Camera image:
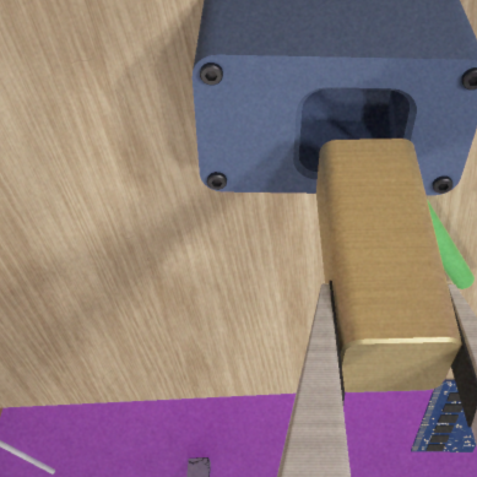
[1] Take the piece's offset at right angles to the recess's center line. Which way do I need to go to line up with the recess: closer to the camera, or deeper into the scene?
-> Closer to the camera.
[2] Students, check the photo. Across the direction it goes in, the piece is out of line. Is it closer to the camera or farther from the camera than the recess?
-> Farther
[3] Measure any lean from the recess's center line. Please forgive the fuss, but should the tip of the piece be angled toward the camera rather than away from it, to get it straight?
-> No
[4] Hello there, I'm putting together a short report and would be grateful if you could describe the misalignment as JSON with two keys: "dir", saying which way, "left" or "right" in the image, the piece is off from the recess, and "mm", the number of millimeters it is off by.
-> {"dir": "right", "mm": 1.5}
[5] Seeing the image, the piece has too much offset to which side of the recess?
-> The right
